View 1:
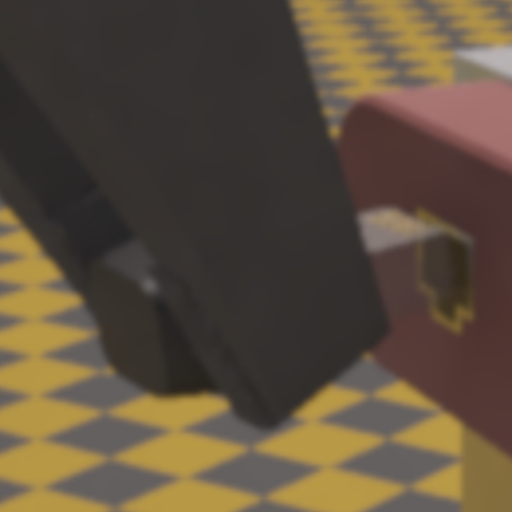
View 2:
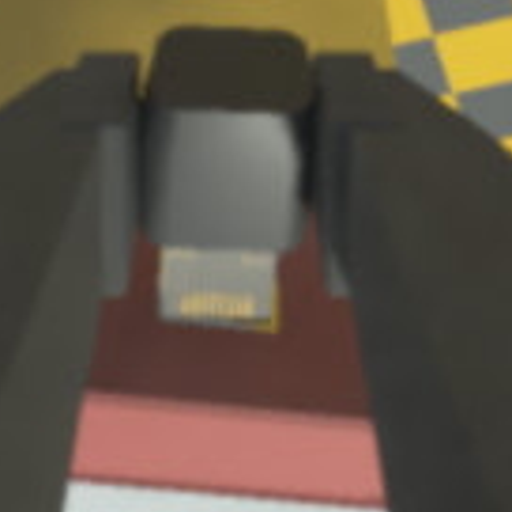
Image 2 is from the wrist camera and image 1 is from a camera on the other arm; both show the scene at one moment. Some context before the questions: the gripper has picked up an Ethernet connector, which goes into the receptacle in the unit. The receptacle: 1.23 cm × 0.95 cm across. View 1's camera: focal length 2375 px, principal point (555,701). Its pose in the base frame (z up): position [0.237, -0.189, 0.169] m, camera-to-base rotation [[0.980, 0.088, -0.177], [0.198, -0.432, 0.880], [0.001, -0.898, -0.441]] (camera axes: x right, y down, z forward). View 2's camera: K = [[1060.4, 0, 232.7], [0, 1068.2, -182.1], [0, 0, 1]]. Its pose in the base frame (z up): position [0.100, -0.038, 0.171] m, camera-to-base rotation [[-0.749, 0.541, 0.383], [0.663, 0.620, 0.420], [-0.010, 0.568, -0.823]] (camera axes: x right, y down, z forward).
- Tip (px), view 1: (421,249)
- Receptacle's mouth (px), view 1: (445,264)
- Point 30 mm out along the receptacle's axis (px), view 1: (169,302)
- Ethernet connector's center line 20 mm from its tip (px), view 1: (249,296)
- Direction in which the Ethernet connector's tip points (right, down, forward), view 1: [0.82, -0.32, 0.47]
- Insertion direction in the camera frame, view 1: [0.89, -0.20, 0.41]
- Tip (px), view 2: (217,291)
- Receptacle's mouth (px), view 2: (218,289)
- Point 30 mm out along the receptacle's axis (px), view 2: (267,119)
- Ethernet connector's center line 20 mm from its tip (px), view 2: (225,165)
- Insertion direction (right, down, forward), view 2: [-0.17, 0.81, 0.56]
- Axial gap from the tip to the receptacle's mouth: 0.30 cm
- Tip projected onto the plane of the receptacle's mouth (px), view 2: (212,306)
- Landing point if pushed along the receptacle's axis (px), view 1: (447,246)
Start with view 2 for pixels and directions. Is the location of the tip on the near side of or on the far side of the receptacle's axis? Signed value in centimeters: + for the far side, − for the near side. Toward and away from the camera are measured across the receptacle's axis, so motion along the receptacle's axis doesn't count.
-0.22
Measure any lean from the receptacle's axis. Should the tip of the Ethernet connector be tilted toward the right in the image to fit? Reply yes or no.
no
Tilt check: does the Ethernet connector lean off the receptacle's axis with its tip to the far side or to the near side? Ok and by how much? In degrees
Near side, 3°
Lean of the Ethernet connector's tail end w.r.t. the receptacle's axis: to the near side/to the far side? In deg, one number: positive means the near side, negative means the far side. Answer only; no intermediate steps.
-3
